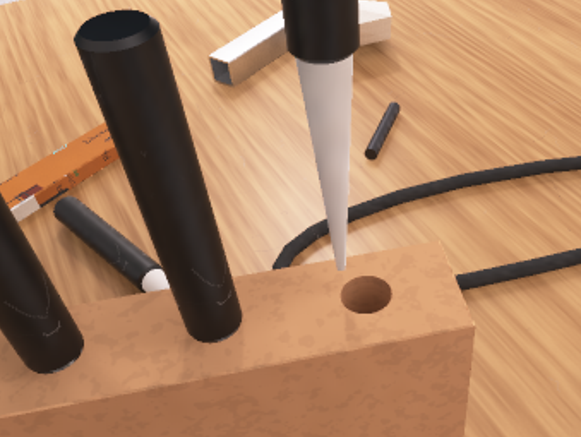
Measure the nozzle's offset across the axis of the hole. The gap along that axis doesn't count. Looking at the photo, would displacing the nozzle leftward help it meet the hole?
No
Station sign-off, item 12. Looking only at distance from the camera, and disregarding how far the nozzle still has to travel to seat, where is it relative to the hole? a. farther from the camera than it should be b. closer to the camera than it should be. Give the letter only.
a
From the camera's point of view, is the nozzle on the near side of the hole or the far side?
The far side.
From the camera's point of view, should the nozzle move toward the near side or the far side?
Toward the near side.
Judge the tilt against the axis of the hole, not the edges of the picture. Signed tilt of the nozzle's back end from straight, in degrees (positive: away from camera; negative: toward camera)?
+2°
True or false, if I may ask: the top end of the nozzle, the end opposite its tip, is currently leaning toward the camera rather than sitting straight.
False
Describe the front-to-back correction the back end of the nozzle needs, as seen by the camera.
Leaning toward the camera
